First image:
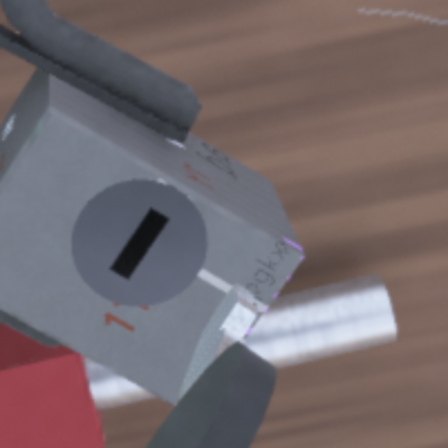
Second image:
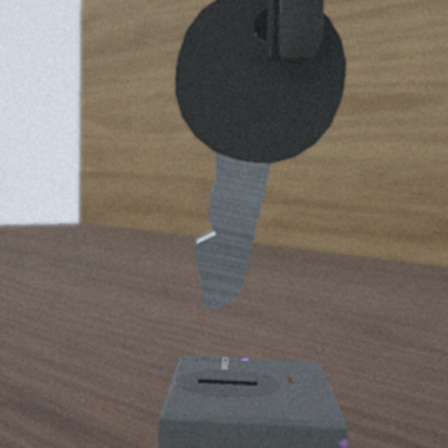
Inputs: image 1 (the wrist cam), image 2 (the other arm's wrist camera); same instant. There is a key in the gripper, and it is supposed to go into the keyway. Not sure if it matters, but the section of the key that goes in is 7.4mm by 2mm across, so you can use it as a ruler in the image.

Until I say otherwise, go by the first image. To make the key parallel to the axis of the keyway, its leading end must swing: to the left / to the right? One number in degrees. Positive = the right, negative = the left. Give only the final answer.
-15

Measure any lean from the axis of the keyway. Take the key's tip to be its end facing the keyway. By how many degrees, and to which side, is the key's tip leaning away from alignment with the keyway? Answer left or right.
15 degrees, right

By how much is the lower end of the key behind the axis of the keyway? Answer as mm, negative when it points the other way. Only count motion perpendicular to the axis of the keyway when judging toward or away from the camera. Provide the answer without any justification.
4.1

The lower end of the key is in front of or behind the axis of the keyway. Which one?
Behind

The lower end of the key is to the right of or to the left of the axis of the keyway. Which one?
Right
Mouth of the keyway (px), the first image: (139, 243)
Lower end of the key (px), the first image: (238, 297)
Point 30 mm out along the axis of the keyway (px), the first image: (163, 383)
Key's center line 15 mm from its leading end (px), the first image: (212, 372)
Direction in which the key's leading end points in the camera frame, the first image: [0.25, -0.32, 0.91]
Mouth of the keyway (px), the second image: (227, 382)
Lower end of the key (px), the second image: (210, 305)
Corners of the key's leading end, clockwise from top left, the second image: (203, 300), (218, 304), (217, 309), (201, 306)
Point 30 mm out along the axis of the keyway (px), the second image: (237, 143)
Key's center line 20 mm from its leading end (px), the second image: (241, 162)
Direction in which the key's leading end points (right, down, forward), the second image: [-0.19, 0.92, 0.36]
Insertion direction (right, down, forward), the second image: [-0.03, 0.99, 0.15]
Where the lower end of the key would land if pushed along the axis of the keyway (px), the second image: (208, 365)
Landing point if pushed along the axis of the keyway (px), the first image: (227, 262)

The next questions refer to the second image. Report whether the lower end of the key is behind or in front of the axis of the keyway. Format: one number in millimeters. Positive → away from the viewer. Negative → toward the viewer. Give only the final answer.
8.5

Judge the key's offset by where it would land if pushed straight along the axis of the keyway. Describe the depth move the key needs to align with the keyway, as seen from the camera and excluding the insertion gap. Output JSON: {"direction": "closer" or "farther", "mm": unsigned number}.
{"direction": "closer", "mm": 8.5}
